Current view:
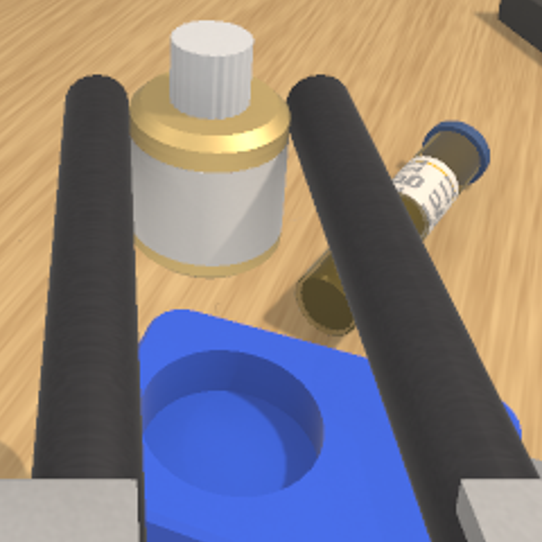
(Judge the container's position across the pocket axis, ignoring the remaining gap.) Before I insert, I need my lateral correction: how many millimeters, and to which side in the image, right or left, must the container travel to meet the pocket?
6.7 mm, right

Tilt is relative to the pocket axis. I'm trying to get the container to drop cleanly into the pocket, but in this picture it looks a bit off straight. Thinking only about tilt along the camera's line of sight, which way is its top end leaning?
Toward the camera

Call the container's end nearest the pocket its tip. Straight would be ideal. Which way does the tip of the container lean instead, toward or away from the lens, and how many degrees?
Away from the lens, 2°
